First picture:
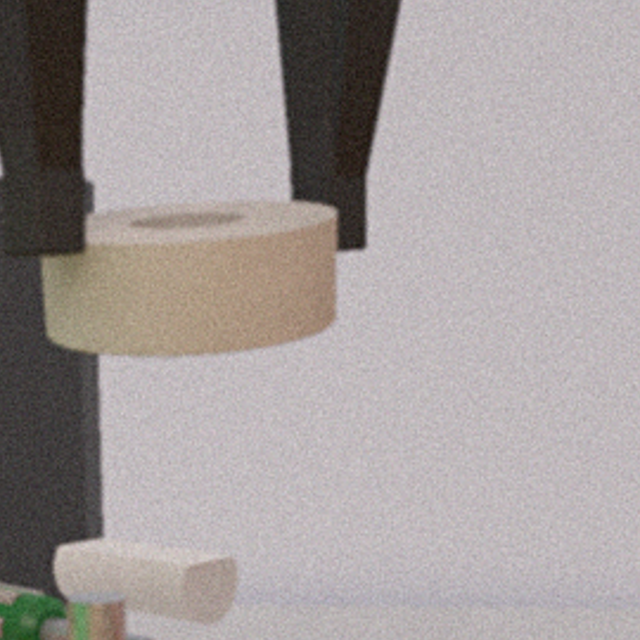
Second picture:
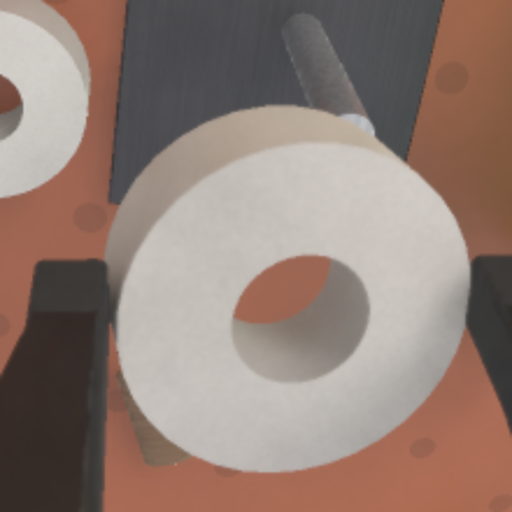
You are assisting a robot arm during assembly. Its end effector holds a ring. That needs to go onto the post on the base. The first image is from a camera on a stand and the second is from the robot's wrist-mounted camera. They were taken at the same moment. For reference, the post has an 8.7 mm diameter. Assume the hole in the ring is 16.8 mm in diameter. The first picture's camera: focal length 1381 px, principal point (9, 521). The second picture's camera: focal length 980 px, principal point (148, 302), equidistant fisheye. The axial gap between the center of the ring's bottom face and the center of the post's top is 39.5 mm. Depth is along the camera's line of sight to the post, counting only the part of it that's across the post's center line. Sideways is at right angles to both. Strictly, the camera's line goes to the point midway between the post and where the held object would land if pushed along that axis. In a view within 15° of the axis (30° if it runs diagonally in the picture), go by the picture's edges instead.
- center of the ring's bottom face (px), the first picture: (190, 324)
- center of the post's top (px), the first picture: (96, 597)
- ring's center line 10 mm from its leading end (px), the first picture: (187, 257)
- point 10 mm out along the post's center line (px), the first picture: (94, 530)
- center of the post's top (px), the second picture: (349, 137)
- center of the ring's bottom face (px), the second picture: (268, 266)
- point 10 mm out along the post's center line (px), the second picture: (361, 164)
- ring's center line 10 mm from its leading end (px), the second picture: (289, 300)
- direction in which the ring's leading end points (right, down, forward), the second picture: [-0.14, -0.44, 0.89]
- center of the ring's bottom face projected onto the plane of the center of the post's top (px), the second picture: (241, 136)
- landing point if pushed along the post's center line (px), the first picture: (195, 582)

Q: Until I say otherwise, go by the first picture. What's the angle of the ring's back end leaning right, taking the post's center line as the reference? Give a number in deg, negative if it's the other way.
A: -1

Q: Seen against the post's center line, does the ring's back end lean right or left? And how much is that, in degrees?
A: 1° left

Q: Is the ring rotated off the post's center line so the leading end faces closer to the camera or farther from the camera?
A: farther

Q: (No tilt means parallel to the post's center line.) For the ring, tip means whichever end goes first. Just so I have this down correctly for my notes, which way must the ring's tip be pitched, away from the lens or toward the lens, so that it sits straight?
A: Toward

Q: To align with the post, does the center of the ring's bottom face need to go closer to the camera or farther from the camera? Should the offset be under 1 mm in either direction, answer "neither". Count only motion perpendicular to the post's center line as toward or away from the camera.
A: closer
